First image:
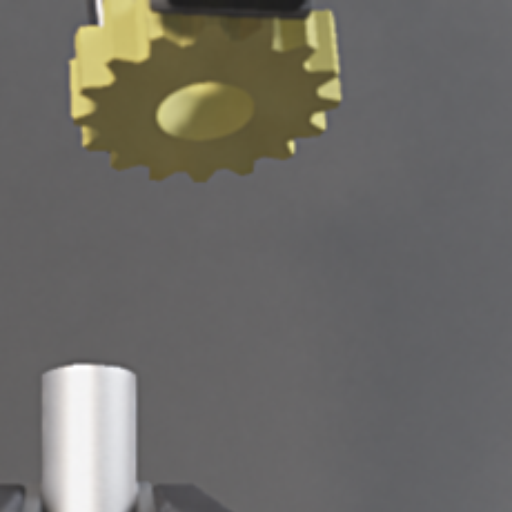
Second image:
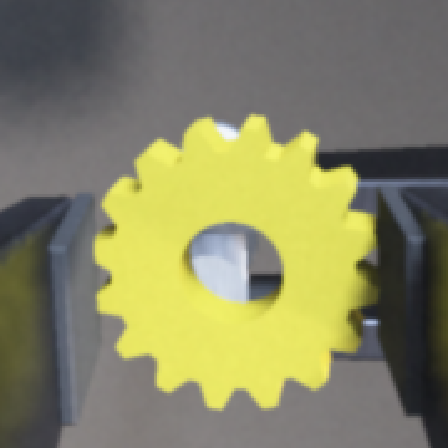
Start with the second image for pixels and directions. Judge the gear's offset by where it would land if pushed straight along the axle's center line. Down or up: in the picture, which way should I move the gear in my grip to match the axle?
down

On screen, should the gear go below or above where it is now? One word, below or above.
below

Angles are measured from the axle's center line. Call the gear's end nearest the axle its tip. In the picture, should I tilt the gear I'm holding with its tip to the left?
Yes

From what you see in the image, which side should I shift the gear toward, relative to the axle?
The left

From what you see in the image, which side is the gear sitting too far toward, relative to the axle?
The right

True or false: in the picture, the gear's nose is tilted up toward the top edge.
True
